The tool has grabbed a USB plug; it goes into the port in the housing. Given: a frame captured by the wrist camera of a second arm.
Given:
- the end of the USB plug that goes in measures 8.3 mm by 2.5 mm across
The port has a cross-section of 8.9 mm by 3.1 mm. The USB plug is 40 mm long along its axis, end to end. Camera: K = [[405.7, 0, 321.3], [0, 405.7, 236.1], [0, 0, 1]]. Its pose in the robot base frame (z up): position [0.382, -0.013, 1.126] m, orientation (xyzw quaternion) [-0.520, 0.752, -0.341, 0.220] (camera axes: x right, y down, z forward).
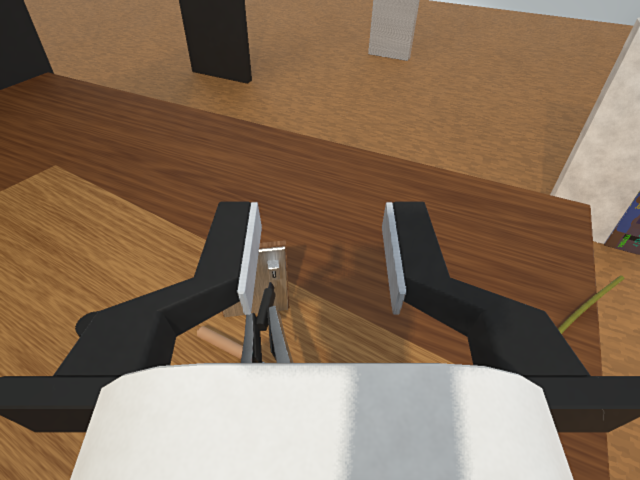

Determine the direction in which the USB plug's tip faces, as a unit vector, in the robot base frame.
[0.88, -0.46, 0.06]
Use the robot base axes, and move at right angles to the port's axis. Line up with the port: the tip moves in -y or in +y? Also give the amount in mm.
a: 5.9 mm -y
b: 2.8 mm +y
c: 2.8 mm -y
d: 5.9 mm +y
c
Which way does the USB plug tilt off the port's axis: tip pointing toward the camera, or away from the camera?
toward
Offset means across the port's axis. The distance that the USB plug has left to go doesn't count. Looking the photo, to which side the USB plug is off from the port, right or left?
Left
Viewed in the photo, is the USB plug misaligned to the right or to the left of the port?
Left
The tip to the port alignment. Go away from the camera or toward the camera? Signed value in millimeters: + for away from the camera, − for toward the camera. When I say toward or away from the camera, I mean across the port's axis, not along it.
-1.0
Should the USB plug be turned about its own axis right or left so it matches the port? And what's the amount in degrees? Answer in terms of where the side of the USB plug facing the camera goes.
Can't tell exactly from this view: probably between 6° right and 42° right. A closer look or another angle would help.
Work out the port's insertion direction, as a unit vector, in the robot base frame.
[0.98, -0.20, 0.00]
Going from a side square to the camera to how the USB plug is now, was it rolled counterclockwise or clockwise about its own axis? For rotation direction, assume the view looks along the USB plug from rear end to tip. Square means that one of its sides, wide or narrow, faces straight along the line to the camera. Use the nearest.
counterclockwise
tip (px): (271, 285)
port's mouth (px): (274, 274)
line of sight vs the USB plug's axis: 54°
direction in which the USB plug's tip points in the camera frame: [0.11, -0.71, 0.70]
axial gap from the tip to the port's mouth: 10.7 mm
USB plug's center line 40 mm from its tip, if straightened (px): (275, 324)
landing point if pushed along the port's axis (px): (270, 275)
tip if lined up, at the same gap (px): (275, 283)
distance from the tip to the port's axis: 3.0 mm
